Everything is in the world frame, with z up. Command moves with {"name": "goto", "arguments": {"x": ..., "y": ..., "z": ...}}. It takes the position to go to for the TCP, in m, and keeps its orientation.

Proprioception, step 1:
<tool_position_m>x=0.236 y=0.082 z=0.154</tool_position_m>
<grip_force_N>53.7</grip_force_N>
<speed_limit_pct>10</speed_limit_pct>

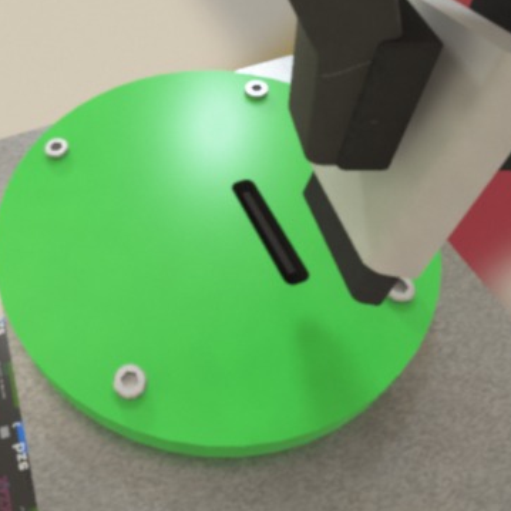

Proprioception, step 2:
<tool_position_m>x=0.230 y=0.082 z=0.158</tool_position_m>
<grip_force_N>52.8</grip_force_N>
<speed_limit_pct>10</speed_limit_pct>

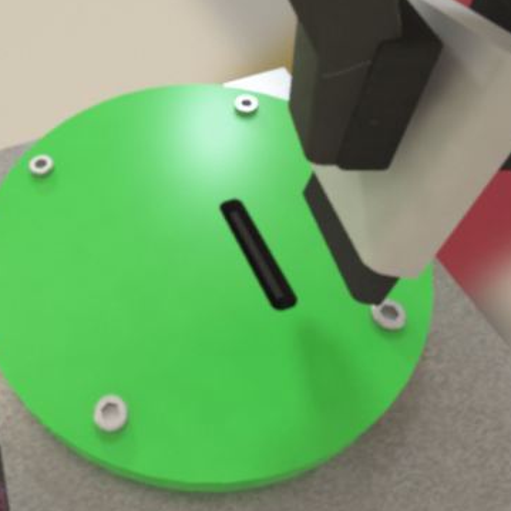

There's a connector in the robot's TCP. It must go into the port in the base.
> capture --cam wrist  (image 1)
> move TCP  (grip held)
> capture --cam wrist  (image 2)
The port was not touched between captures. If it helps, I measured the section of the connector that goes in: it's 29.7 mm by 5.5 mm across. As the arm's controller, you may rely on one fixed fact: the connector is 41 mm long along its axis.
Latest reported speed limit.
10%
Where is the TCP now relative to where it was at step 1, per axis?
x=-0.006 y=0.000 z=0.004
